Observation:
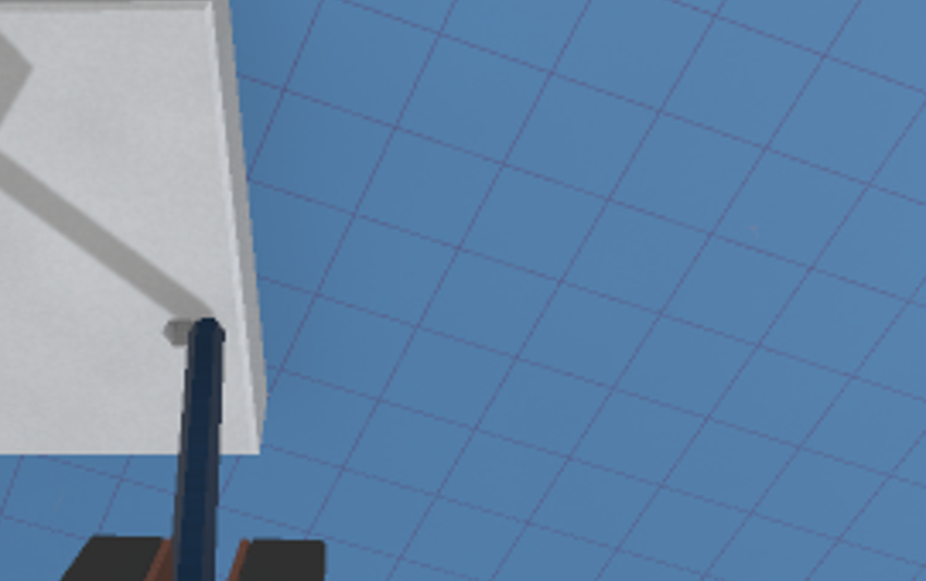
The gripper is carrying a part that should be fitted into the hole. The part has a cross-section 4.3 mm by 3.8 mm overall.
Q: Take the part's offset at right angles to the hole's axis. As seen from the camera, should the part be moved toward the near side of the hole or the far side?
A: far
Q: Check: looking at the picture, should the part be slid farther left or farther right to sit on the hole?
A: Farther left
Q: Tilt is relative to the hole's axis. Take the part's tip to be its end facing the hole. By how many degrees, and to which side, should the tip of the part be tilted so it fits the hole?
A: 4.6° to the right
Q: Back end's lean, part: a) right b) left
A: a
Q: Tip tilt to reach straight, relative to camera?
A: 9.5° toward the camera.
